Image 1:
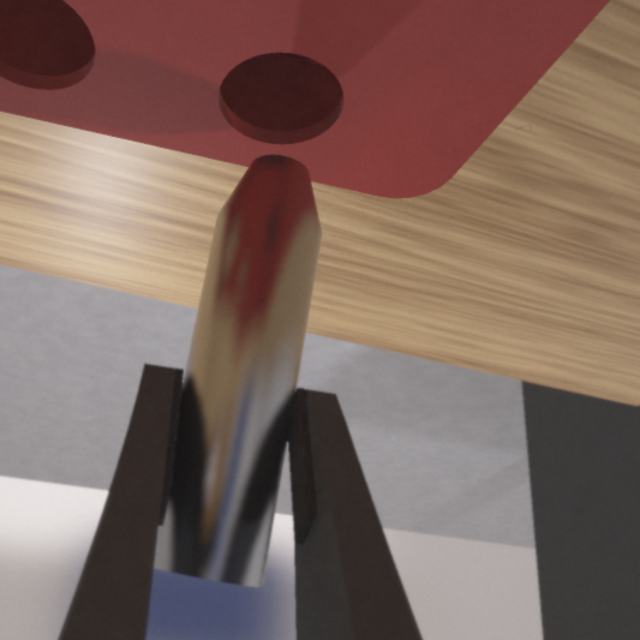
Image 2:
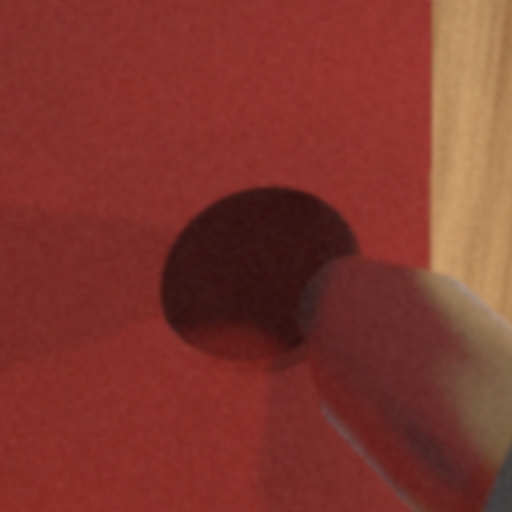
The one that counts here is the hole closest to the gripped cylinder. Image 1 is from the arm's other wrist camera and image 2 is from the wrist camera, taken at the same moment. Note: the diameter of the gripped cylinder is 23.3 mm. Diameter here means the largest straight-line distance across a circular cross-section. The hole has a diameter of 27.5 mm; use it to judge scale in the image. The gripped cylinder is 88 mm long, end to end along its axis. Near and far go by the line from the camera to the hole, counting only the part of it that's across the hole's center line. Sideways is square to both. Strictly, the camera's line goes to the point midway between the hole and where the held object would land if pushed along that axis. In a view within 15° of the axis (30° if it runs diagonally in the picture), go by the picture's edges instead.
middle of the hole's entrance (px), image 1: (280, 102)
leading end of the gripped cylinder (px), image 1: (280, 171)
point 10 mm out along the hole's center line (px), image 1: (278, 139)
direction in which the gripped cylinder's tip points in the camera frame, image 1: [0.18, -0.96, 0.22]
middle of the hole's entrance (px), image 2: (265, 284)
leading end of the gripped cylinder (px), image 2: (344, 302)
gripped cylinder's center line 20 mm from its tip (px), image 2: (428, 383)
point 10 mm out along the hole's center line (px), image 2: (288, 318)
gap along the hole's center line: 0.0129 m
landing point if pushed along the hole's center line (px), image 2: (311, 259)
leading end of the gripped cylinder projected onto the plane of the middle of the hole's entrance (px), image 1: (282, 124)
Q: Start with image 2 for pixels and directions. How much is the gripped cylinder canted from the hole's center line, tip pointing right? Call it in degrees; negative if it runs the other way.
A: -6
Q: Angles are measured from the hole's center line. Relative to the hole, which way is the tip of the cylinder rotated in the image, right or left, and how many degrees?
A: Left, 6 degrees
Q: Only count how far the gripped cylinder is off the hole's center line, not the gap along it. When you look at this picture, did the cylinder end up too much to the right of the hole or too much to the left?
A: right
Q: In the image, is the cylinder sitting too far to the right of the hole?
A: Yes
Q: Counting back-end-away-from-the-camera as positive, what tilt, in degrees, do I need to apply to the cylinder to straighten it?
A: -8 degrees
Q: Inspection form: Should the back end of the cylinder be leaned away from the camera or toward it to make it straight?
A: The back end should be leaned 8° toward the camera.
